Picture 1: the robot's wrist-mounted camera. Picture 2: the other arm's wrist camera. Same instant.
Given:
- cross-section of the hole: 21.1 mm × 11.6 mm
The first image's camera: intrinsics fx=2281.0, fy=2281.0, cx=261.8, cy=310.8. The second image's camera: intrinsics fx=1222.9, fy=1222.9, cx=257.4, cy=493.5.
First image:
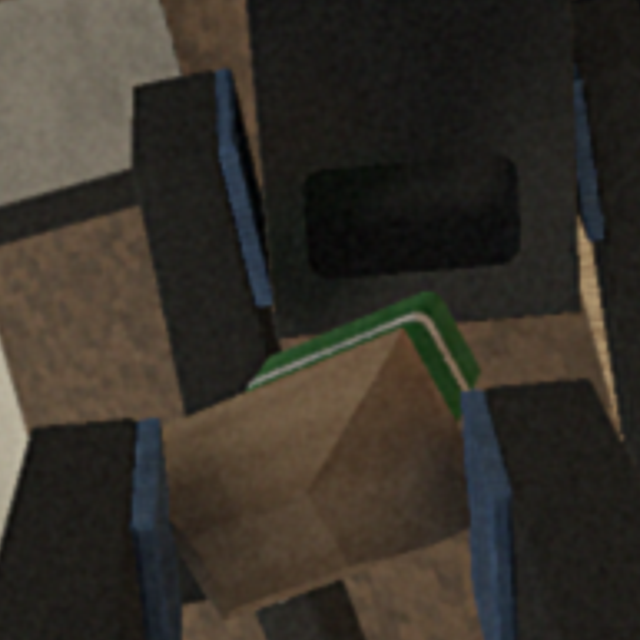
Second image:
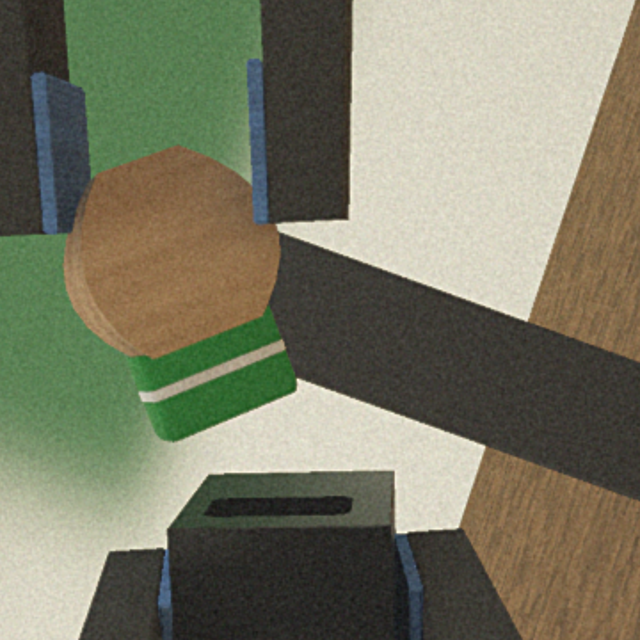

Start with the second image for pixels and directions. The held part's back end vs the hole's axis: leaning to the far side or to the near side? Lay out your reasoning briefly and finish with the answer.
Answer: If it were straight, the held part would be seen about 81° from end-on
It's seen about 83° from end-on
Its back end leans 83 - 81 = 2° to the far side, so its tip points to the near side
Answer: far side
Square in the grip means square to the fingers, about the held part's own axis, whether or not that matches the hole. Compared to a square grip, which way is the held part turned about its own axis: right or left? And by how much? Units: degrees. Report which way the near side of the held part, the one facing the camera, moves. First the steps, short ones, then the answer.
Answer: Across its tip, its midline runs from [167, 441] to [288, 390]
Square in the fingers, that would run from [166, 437] to [291, 393]
So it's rolled about 25° right
Answer: 25 degrees right
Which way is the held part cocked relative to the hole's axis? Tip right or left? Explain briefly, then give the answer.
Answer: Tip at [228, 415]
30 mm back along its center line: [147, 202]
If it were straight, that would be at [216, 188]
The difference has a component of 70.3 px left
At about 7.66 px/mm, that's 70.3 / 7.66 = 9.2 mm
Its back end leans asin(9.2 / 30) = 18° that way, so its tip points right
Answer: right
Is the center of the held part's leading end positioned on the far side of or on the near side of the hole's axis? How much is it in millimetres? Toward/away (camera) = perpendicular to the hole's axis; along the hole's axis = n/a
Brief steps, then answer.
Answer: The second image: tip at [228, 415], hole at [279, 506]
The first image: tip at [373, 364], hole at [412, 217]
Let g be the gap along the axis, d the offset away from the second image's camera, and s the offset to the right in the second image
s ≈ -6.5 mm
In the second image it looks 12.6 mm out along the axis: 0.97 g + 0.23 d = 12.6
In the first image it looks 12.4 mm out along the axis: 0.35 g - 0.93 d + 0.03 s = 12.4
Solving: g = 14.9 mm, d = -7.9 mm
Answer: 7.9 mm to the near side
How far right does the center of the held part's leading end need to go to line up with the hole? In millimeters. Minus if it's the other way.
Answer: 6.5
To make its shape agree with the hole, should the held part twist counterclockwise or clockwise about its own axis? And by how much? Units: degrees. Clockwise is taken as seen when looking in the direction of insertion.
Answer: 25 degrees clockwise
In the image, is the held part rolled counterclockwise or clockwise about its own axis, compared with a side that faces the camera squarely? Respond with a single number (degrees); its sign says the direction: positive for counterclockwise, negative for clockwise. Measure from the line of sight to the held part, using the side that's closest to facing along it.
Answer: 14
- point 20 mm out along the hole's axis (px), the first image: [431, 294]
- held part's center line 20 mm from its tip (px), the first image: [318, 463]
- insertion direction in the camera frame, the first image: [-0.02, -0.38, 0.92]
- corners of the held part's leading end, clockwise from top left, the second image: [159, 439], [277, 390], [299, 390], [175, 442]
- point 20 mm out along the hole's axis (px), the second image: [273, 368]
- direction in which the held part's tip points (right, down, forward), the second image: [0.35, 0.92, 0.19]
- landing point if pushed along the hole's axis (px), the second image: [234, 521]
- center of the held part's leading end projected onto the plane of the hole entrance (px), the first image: [363, 304]
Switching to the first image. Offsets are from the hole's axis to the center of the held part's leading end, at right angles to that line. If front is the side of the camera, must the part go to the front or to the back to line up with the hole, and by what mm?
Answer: To the front, 7.9 mm.
